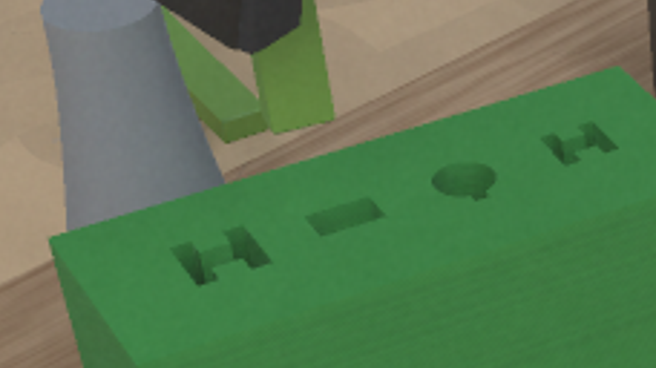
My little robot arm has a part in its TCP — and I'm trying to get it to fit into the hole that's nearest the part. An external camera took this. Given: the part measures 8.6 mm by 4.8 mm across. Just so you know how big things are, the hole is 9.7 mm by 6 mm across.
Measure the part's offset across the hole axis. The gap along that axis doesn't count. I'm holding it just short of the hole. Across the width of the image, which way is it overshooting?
To the left.
